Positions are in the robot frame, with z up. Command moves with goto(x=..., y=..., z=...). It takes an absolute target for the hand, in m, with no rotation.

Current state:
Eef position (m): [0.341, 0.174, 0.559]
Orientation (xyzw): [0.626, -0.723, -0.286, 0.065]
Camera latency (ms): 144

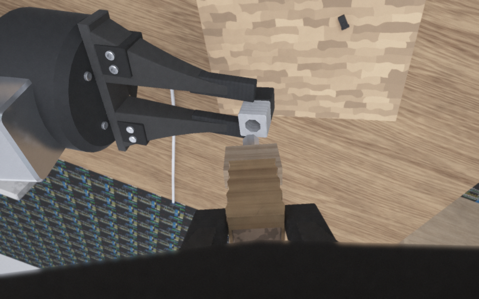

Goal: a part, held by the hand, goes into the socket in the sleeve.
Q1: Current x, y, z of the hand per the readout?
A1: [0.341, 0.174, 0.559]
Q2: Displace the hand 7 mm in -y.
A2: goto(x=0.341, y=0.167, z=0.559)
